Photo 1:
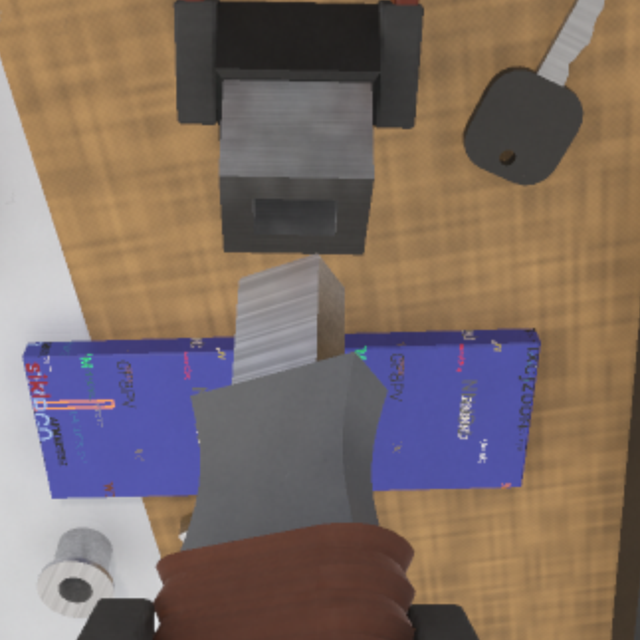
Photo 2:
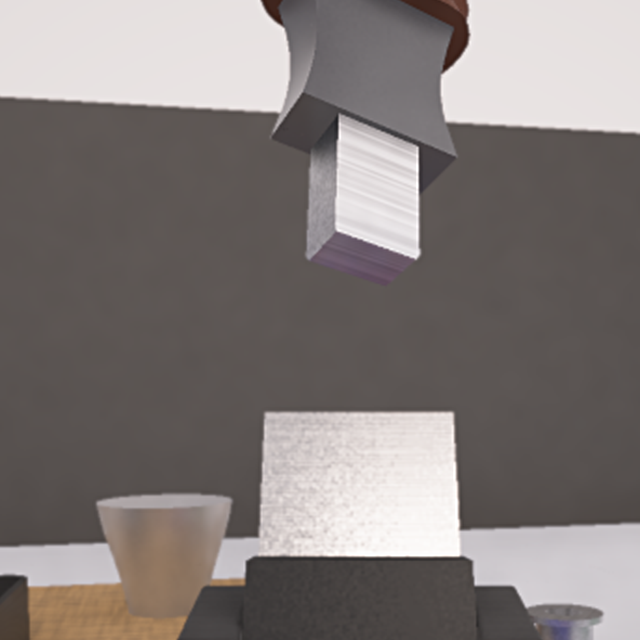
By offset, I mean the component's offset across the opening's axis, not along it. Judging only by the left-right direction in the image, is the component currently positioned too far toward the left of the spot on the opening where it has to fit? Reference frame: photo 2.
No

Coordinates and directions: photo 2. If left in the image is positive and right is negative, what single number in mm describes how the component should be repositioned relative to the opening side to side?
+0.7 mm

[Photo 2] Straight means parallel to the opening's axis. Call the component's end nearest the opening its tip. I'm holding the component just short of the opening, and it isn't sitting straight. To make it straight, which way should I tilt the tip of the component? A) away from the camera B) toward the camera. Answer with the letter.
B

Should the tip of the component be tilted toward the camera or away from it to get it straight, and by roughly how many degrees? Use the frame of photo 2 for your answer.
Toward the camera, 3°

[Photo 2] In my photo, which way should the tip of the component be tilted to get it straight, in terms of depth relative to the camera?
Toward the camera

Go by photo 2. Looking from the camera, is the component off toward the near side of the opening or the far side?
Near side

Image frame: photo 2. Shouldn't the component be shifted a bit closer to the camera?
No

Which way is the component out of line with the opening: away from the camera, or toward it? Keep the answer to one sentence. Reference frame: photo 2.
It is out of line toward the camera.
